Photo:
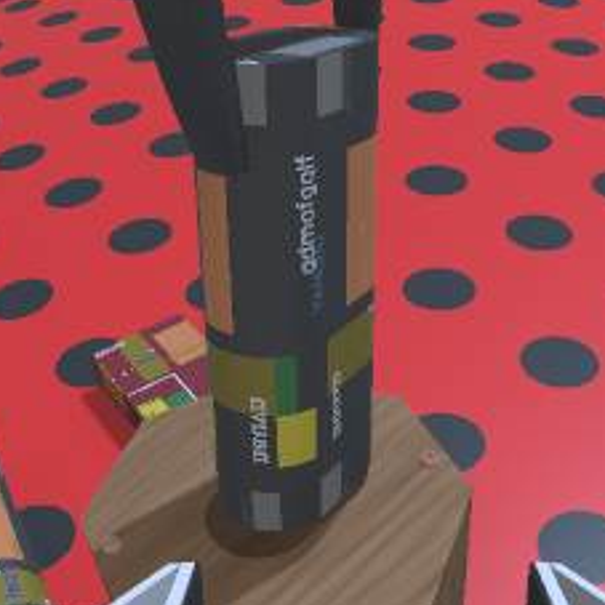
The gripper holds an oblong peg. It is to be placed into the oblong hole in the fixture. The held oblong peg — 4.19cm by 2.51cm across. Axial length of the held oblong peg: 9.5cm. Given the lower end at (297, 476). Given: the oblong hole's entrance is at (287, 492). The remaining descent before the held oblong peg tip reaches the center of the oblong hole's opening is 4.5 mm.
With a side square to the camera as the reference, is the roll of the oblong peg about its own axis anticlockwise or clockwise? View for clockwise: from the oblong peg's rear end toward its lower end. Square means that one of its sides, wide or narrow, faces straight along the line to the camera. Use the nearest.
Clockwise
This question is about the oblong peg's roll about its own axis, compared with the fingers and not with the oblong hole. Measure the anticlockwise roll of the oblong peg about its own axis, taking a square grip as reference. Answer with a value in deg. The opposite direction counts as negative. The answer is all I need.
-1
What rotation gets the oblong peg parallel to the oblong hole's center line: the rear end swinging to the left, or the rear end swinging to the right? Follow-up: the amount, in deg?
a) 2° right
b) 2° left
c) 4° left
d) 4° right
c
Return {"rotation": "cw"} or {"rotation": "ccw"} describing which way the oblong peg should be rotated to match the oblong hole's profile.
{"rotation": "cw"}
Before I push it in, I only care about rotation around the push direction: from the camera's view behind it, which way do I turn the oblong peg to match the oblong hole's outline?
Clockwise
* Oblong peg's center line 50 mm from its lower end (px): (291, 268)
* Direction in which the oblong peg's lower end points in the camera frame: [-0.01, 0.77, 0.64]
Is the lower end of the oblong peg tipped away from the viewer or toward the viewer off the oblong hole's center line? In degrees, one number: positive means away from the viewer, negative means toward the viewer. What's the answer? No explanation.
-11
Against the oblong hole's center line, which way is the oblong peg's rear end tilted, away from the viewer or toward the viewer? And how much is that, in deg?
Away, 11°
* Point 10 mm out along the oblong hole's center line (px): (283, 461)
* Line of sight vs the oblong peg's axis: 55°
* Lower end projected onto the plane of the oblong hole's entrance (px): (298, 489)
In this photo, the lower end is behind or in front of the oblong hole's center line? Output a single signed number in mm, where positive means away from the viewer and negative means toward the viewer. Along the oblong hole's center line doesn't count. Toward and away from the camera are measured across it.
0.2
